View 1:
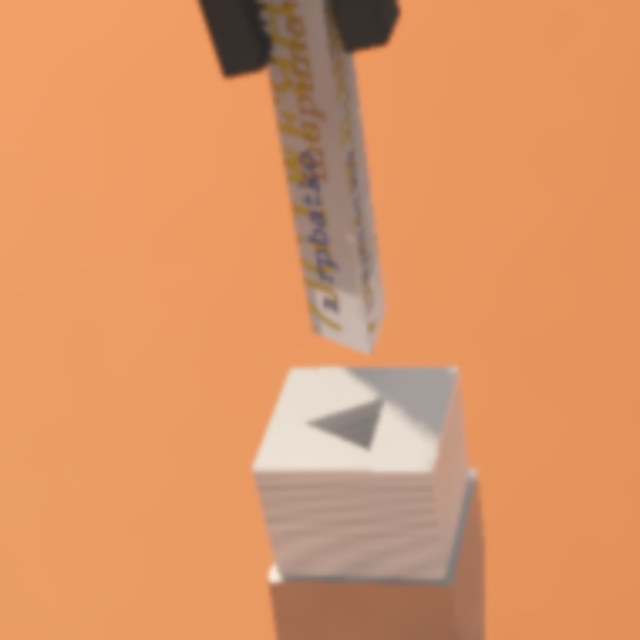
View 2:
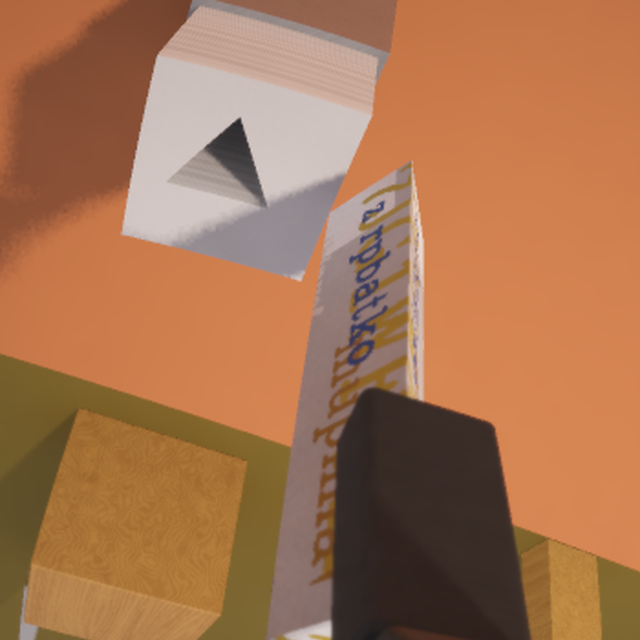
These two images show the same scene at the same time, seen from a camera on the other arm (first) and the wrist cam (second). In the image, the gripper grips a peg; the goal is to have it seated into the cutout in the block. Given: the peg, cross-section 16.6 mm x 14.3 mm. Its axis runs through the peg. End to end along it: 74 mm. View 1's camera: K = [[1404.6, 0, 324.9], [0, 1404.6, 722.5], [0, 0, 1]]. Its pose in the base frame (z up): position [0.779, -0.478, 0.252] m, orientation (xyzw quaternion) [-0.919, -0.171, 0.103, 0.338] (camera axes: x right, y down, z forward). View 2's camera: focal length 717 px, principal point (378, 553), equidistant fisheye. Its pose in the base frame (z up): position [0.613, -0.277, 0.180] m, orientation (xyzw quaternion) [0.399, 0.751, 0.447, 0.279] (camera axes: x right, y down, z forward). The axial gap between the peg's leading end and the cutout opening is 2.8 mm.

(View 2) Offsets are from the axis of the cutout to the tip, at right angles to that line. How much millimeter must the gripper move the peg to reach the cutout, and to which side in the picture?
27.1 mm to the left

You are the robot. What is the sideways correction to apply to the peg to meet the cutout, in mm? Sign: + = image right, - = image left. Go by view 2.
-27.1 mm

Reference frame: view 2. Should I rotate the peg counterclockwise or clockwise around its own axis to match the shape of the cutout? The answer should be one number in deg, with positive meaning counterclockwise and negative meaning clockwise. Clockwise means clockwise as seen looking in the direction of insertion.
0.0

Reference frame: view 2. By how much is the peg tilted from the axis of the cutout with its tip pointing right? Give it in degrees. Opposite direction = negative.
+0.5

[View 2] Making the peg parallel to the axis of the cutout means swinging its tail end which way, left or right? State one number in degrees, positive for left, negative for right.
-0.5

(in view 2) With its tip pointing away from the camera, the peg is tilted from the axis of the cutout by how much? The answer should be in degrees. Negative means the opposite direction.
-0.8

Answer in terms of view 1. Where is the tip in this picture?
(356, 334)

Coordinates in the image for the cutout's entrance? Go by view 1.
(353, 423)

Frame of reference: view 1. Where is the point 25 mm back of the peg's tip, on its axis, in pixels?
(340, 224)

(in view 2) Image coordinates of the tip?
(388, 205)

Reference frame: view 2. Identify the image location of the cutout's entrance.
(224, 169)

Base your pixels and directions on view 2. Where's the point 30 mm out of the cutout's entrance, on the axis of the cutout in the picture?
(181, 278)

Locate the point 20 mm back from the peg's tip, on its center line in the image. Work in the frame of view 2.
(383, 279)

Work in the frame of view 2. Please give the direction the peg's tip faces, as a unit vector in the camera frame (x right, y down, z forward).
[0.04, -0.86, 0.50]

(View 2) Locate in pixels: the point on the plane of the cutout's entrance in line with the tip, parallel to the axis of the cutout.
(388, 197)

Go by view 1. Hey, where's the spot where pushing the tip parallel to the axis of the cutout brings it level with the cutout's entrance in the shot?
(358, 345)
